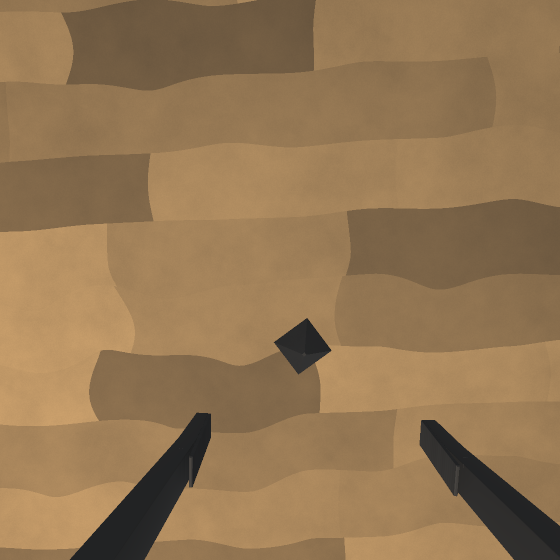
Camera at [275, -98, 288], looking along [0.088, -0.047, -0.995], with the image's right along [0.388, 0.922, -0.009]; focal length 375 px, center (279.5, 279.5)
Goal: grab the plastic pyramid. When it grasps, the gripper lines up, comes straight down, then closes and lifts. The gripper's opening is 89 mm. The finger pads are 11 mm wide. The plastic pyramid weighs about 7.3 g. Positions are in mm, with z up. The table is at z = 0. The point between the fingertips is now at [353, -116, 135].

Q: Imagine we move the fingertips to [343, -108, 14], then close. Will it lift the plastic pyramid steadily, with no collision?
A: No

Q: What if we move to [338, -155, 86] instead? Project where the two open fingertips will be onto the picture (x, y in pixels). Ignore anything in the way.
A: [153, 384] and [312, 389]

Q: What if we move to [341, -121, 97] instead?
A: [206, 374] and [376, 379]

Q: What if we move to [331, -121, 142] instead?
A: [172, 389] and [393, 396]

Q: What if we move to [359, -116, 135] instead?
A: [216, 436] and [424, 443]

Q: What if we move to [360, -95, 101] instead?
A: [265, 390] and [438, 396]

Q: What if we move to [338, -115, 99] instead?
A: [214, 364] and [386, 370]

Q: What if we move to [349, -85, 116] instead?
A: [274, 374] and [462, 380]

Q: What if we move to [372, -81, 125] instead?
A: [303, 424] and [500, 430]
